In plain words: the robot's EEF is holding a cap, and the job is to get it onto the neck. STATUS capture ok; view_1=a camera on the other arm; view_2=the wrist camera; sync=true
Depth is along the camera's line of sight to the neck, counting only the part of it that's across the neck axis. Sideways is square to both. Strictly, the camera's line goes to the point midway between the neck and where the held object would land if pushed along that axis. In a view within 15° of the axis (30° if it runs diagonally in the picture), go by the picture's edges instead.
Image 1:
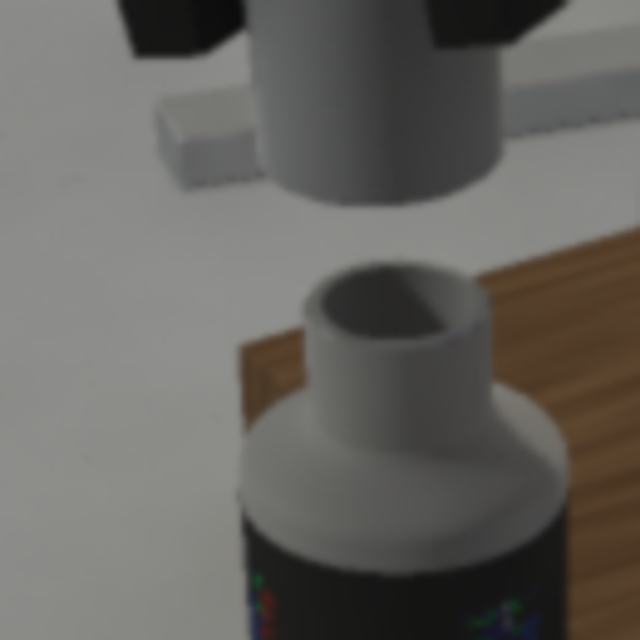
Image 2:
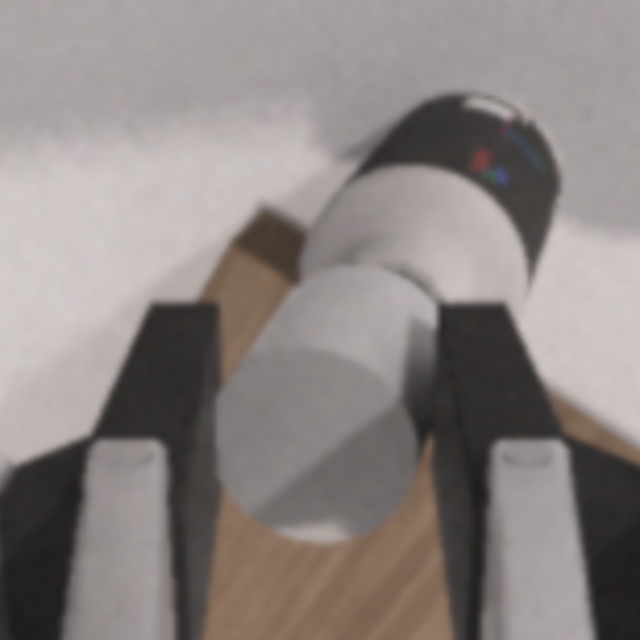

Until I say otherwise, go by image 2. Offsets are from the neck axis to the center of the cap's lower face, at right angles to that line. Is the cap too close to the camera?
Yes.
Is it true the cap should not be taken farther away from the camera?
No
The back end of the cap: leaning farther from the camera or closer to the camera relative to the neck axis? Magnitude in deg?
1° closer
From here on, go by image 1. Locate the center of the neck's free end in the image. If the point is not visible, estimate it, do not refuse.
(397, 302)
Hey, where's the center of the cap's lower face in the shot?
(381, 152)
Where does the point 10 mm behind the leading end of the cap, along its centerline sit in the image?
(375, 51)
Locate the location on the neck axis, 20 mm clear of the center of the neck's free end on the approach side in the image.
(390, 110)
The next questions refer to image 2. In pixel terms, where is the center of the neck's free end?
(387, 321)
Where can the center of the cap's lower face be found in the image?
(362, 352)
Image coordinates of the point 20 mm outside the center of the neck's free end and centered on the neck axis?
(355, 376)
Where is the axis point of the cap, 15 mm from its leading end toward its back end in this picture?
(337, 398)
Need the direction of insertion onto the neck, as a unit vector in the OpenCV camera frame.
[0.24, -0.40, 0.88]
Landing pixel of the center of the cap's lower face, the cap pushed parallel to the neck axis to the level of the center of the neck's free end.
(388, 308)
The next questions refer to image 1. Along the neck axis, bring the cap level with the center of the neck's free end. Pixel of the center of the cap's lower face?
(387, 310)
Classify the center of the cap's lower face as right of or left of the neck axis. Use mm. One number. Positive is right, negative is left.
-1.0
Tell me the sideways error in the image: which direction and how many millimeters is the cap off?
Left, 1.0 mm
